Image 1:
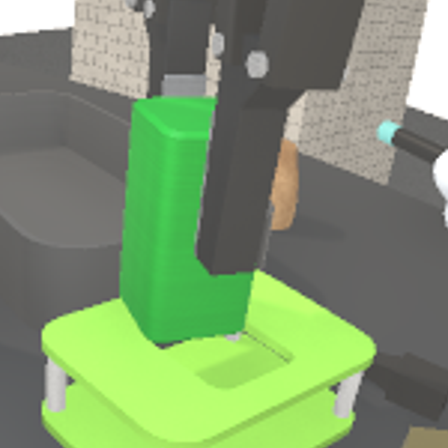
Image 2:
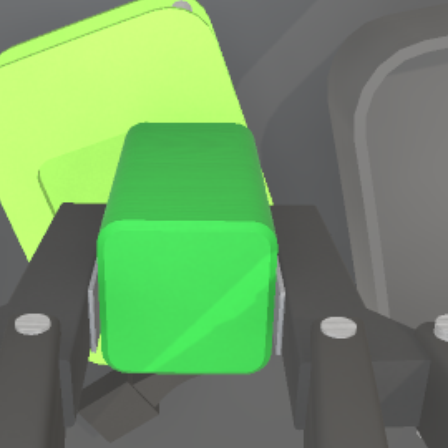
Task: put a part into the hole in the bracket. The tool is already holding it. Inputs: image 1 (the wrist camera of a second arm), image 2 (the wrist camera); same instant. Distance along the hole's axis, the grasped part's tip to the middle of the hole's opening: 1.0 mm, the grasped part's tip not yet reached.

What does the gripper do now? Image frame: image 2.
Roll the part 20 degrees counterclockwise, as seen from its back end. Move the part 15.7 mm left and 5.8 mm away from the camera. Then slide it straight in.
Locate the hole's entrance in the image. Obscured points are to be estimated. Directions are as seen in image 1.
(222,347)
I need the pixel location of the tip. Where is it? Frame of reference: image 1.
(180,312)
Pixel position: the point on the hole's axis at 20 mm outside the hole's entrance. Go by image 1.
(235,274)
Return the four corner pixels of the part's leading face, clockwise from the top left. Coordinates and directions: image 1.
(120,292), (205,283), (243,333), (151,345)
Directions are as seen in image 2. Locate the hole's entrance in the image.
(114,202)
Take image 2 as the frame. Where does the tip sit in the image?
(189,182)
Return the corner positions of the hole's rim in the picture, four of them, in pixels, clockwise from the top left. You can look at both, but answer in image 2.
(30,165), (152,123), (196,237), (79,274)
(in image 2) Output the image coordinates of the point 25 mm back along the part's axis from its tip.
(188,230)
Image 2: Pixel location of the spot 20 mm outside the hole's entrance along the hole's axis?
(108,243)
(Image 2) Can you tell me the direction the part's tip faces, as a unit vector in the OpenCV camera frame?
[0.02, -0.33, 0.94]
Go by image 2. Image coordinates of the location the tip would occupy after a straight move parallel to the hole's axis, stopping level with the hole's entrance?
(189,180)
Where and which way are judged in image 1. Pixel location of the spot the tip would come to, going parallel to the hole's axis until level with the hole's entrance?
(179,315)
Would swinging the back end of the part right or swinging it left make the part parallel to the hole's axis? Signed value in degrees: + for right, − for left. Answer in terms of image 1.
0
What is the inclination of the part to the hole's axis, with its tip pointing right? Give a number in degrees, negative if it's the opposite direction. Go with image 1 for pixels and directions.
0
